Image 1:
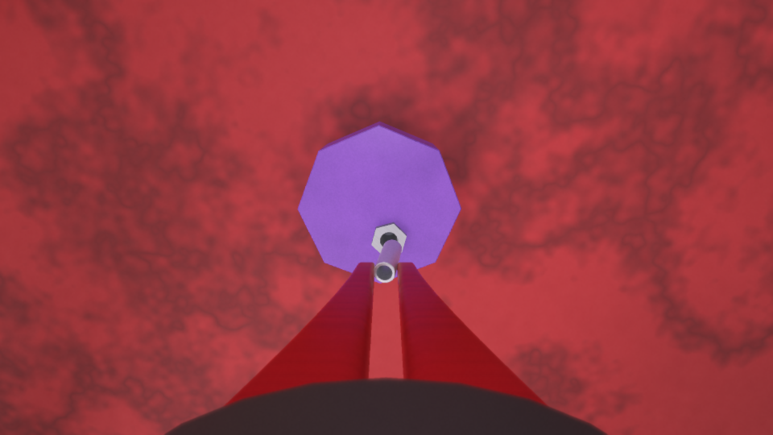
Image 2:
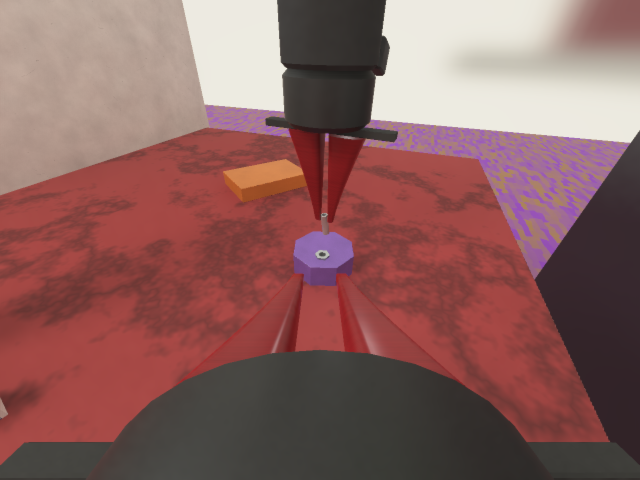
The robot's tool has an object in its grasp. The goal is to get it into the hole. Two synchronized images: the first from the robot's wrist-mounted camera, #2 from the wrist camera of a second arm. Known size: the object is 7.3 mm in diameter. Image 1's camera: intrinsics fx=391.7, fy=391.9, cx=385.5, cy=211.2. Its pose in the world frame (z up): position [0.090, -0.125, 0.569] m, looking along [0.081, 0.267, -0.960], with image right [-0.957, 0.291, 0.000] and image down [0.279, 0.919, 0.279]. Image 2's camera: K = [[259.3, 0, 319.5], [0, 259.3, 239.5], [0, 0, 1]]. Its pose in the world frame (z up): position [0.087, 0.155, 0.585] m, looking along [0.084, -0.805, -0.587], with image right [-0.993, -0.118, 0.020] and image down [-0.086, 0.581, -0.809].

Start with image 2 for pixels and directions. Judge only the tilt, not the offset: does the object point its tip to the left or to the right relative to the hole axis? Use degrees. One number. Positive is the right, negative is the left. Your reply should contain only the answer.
7.1
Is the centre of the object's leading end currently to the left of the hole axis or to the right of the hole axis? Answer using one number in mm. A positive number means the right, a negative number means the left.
3.2
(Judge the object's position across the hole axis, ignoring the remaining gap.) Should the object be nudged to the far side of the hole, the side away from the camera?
No
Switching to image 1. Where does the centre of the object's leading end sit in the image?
(392, 248)
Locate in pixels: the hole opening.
(389, 240)
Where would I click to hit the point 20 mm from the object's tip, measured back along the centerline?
(385, 270)
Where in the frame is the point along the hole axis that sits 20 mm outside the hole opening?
(389, 258)
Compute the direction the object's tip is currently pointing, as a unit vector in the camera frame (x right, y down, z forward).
[0.14, -0.27, 0.95]
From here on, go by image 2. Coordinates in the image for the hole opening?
(322, 254)
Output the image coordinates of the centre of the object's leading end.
(326, 233)
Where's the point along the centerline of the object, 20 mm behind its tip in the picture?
(324, 216)
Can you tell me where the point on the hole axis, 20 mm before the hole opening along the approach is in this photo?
(322, 239)
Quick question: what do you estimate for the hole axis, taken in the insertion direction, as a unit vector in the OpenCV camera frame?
[-0.02, 0.81, 0.59]
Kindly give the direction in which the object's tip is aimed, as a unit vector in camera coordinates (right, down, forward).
[0.10, 0.84, 0.53]
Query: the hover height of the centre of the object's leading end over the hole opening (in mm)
24.9 mm
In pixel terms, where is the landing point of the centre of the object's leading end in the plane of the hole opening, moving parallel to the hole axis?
(325, 251)
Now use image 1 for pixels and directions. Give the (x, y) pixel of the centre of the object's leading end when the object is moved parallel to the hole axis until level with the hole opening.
(391, 227)
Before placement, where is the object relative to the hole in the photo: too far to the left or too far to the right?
It's too far to the right.
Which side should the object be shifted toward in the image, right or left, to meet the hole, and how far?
Left, 1.3 mm
